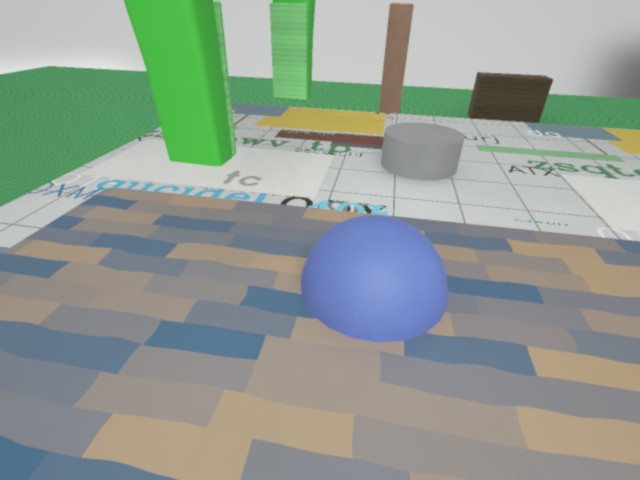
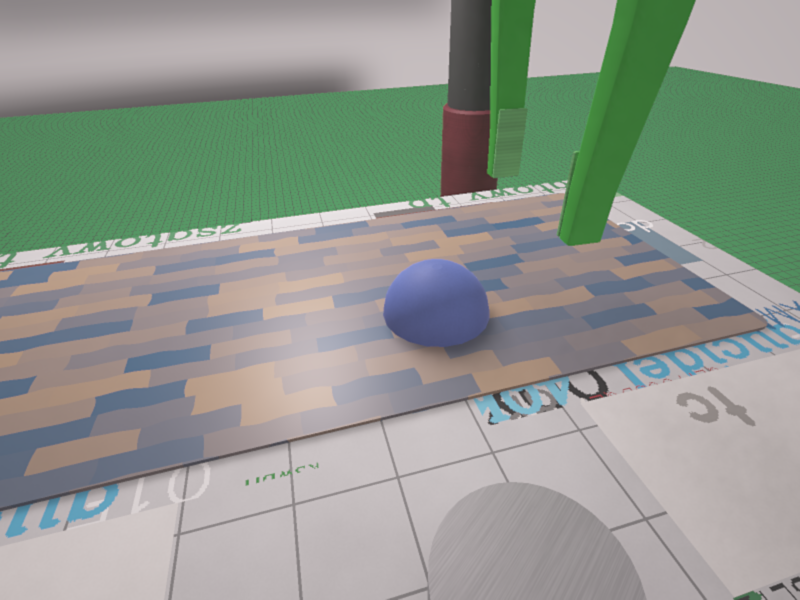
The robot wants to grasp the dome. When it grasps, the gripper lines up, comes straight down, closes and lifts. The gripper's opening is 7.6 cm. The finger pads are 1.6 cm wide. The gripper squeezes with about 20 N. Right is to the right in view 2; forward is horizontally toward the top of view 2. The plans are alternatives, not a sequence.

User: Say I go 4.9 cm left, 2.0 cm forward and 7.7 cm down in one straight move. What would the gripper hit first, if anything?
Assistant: The dome

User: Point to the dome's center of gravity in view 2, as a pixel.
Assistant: [436, 295]

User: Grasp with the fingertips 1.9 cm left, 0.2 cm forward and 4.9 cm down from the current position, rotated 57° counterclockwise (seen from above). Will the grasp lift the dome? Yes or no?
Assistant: No

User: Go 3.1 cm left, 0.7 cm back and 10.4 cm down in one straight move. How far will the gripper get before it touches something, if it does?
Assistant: About 7.1 cm
